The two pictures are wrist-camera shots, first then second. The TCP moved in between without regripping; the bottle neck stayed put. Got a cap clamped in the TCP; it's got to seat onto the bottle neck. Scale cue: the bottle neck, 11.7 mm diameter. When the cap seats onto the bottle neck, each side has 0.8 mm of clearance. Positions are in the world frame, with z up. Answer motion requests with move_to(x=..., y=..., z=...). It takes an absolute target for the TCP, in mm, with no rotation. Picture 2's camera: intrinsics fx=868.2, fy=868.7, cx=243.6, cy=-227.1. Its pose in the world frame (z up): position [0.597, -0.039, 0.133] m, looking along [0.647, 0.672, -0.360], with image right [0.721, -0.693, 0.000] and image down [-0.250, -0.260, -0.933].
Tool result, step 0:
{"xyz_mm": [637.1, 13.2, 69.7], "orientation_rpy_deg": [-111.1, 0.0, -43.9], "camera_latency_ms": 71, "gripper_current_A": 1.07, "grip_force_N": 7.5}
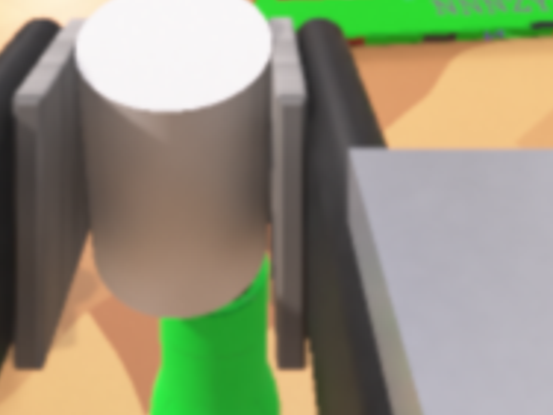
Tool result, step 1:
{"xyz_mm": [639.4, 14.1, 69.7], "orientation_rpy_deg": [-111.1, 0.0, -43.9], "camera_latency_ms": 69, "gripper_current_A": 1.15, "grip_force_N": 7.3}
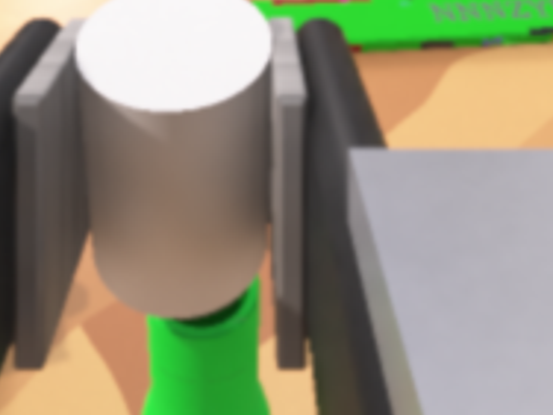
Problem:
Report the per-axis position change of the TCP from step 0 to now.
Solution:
[2.3, 0.9, 0.0]
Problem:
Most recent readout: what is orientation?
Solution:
[-111.1, 0.0, -43.9]
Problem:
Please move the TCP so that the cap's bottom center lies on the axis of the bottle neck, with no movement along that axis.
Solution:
move_to(x=641.1, y=12.8, z=69.7)
